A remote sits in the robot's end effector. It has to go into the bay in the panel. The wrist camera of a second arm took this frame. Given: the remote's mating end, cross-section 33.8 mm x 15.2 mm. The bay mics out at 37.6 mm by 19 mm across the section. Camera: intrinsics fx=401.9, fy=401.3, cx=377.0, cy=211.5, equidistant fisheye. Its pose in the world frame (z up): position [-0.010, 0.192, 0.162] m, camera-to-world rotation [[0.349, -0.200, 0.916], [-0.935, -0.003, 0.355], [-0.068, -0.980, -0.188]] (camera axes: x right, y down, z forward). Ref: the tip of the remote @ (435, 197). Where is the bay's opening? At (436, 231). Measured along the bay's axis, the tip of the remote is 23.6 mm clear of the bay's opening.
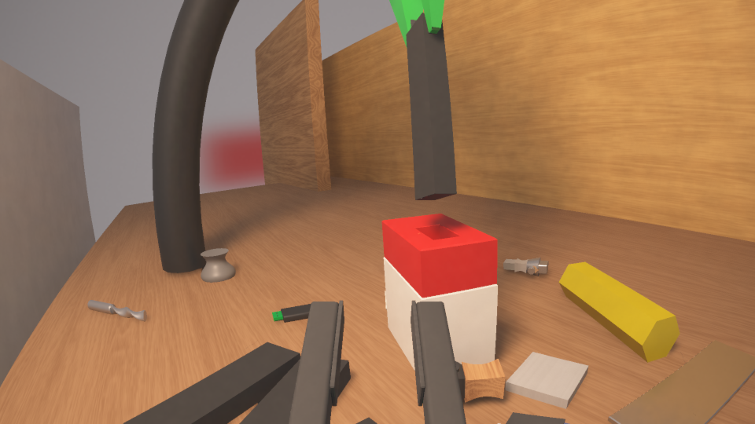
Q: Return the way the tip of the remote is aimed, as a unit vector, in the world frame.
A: [-0.26, -0.06, -0.96]

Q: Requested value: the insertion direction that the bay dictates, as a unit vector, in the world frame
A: [0.00, 0.00, -1.00]

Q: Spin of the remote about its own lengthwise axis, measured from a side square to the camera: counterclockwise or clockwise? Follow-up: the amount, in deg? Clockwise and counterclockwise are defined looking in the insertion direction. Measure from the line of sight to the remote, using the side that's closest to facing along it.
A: counterclockwise, 24°

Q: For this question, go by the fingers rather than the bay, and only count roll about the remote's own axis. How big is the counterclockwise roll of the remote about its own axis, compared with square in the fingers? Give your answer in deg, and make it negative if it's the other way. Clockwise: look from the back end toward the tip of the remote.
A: 3

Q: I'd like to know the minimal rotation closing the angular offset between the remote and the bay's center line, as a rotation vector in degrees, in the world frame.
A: [4, -15, 0]

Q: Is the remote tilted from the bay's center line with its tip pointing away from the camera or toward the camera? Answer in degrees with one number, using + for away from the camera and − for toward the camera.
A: -16

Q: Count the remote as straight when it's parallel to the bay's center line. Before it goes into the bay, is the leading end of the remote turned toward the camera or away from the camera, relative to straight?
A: toward

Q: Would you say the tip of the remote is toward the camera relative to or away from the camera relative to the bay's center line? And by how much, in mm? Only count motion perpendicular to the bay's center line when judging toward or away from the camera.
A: Can't tell exactly from this view: probably between 9.0 mm toward and 3.0 mm away. A closer look or another angle would help.

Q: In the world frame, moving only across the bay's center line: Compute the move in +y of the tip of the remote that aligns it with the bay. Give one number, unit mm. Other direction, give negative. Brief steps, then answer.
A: Move right ≈ 0.2 mm, along [0.22, -0.98, 0.00]
Move away from the camera ≈ 0.5 mm, along [0.98, 0.22, 0.00]
y: 0.2 × -0.98 + 0.5 × 0.22 = -0.1 mm
Answer: -0.1

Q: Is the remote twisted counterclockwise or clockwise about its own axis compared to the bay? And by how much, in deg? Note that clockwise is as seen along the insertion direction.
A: counterclockwise, 3°

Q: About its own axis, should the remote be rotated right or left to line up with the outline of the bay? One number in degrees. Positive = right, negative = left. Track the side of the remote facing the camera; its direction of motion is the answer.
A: -3

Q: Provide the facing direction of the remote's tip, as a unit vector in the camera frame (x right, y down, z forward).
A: [0.03, 1.00, -0.08]

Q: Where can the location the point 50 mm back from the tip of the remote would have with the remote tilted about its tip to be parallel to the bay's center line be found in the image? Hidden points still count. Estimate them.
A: (431, 121)

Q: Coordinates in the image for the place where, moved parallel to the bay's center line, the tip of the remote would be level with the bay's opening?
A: (436, 231)
